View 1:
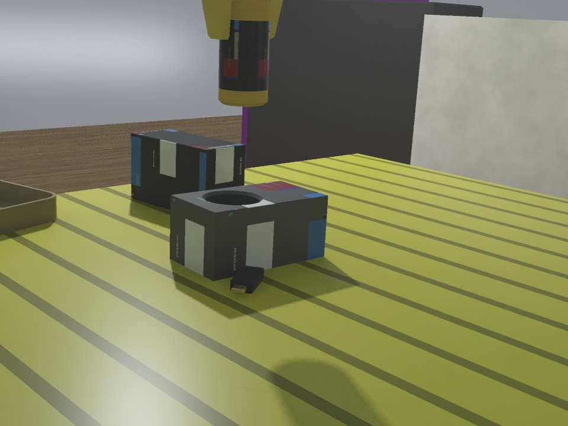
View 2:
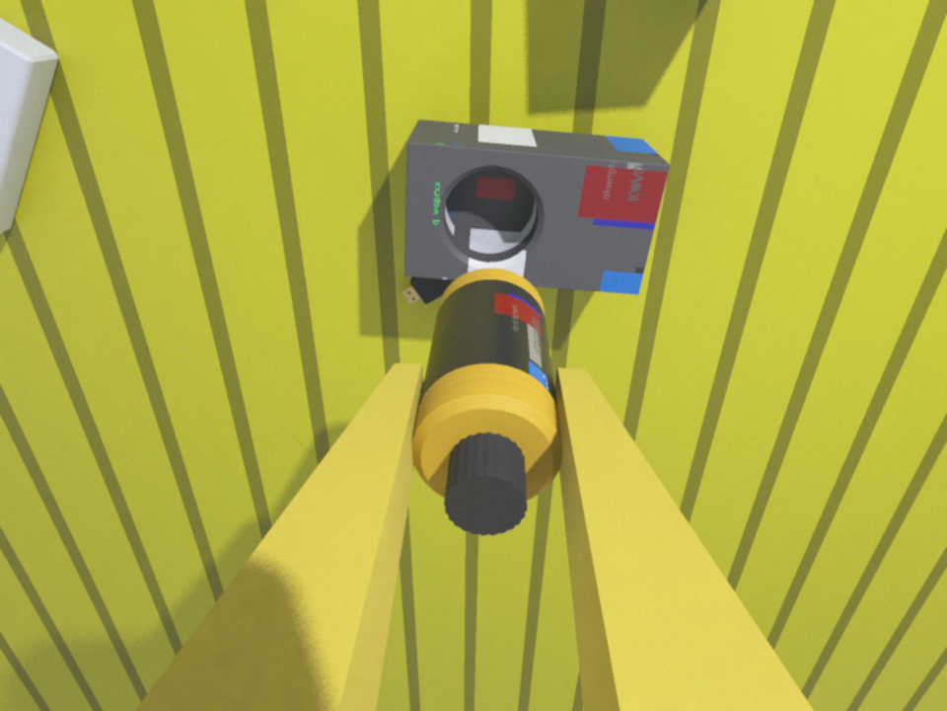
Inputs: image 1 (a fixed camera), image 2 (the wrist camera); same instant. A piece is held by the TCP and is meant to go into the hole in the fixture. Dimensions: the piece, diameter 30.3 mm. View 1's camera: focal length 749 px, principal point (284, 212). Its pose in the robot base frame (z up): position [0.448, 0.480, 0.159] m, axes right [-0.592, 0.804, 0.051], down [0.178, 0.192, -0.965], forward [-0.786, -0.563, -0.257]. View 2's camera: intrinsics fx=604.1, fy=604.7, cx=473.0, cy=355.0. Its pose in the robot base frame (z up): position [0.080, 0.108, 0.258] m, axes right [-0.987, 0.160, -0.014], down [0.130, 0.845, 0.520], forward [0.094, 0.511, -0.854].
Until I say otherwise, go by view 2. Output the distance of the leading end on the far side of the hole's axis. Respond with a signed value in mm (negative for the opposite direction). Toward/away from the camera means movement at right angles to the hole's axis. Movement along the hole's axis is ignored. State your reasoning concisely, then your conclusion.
View 2: leading end at (491, 313), hole at (490, 219)
View 1: leading end at (242, 103), hole at (232, 197)
Let g be the gap along the axis, d the offset away from view 2's camera, and s the offset to the right in view 2
s ≈ -0.8 mm
In view 2 it looks 26.2 mm out along the axis: 0.32 g + 0.95 d + 0.01 s = 26.2
In view 1 it looks 58.0 mm out along the axis: 0.97 g - 0.17 d + 0.17 s = 58.0
Solving: g = 61.2 mm, d = 7.0 mm
So: 7.0
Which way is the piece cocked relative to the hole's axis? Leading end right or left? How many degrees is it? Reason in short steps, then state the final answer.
Leading end at (491, 313)
50 mm back along its center line: (487, 422)
If it were straight, that would be at (493, 421)
The difference has a component of 5.7 px left
At about 4.64 px/mm, that's 5.7 / 4.64 = 1.2 mm
Its tail end leans asin(1.2 / 50) = 1° that way, so its leading end points right
So: 1° right
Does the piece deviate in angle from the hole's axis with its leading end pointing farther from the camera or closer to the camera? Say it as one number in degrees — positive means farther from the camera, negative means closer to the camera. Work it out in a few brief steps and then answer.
If it were straight, the piece would be seen about 27° from end-on
It's seen about 28° from end-on
Its tail end leans 28 - 27 = 1° farther from the camera, so its leading end points closer to the camera
So: -1
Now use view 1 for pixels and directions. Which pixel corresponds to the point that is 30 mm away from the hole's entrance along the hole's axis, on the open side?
(234, 151)
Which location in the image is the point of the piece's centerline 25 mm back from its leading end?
(243, 62)
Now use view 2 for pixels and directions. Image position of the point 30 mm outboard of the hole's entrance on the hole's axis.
(491, 250)
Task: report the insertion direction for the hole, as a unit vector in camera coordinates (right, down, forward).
[0.01, -0.52, 0.85]
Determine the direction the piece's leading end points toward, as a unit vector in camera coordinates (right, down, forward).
[0.04, -0.53, 0.85]
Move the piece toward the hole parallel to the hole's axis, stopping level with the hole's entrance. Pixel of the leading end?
(489, 238)
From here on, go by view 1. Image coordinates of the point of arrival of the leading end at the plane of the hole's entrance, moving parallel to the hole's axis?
(239, 199)
